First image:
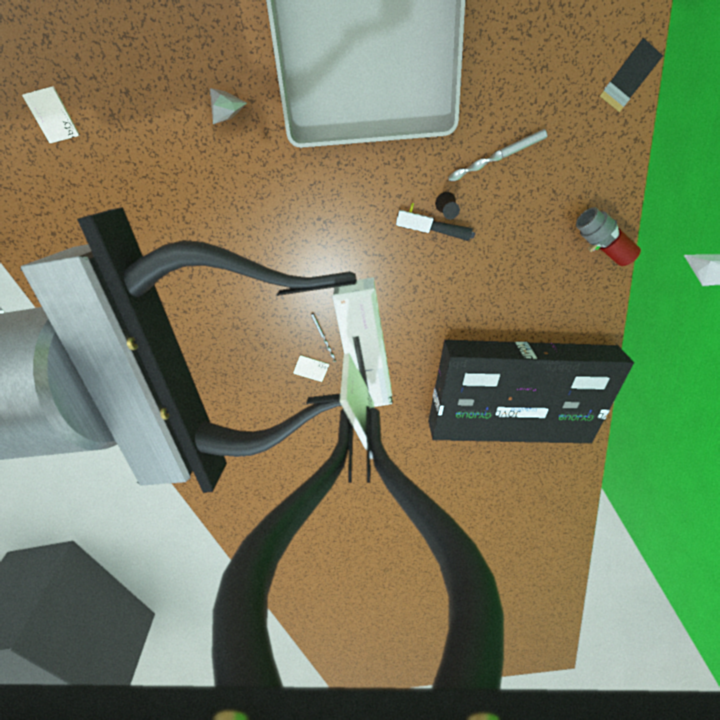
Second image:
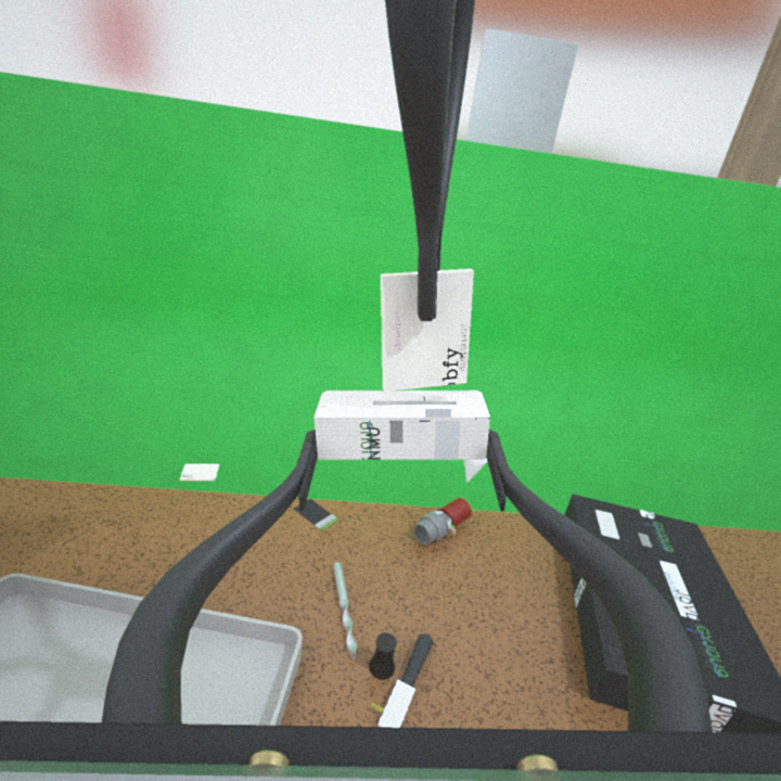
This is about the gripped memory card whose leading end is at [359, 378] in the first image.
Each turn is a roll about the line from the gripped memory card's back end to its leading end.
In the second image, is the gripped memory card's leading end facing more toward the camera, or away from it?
Away
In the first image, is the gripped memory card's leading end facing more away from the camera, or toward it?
Away
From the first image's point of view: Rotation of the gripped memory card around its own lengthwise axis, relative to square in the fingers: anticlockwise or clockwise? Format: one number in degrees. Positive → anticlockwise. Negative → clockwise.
24
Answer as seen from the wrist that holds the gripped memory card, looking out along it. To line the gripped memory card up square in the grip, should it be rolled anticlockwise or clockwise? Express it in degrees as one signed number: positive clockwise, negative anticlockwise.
24
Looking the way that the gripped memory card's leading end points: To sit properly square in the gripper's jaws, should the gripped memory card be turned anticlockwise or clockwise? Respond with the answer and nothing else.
Clockwise
